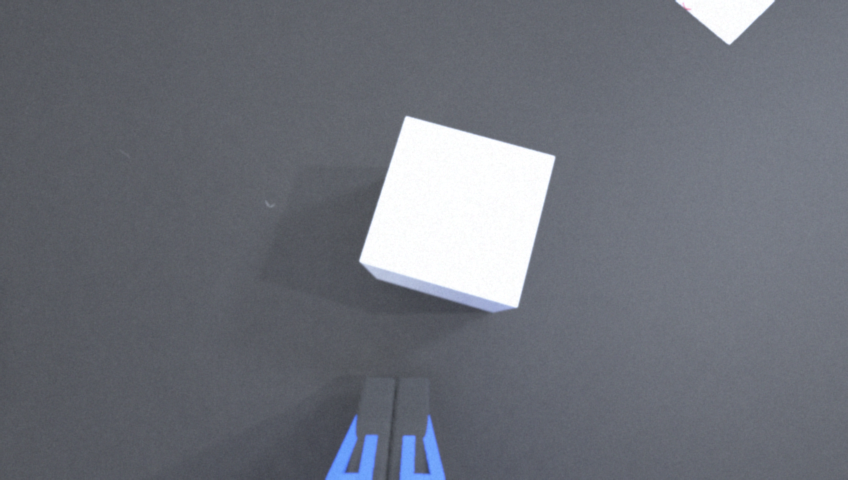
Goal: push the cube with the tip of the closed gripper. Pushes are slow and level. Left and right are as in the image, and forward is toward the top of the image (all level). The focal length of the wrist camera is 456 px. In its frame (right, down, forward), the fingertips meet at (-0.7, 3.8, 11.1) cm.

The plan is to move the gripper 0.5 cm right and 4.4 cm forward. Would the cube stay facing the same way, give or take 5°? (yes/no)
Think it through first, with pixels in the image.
The push goes from (396, 395) to (416, 219).
In the image, it goes mostly up.
The center of mass is at (454, 225). Projected to the push's height, it's at (451, 234).
The push's line passes left of the center of mass.
Pushing up, left of the center of mass, turns it clockwise.
Answer: no
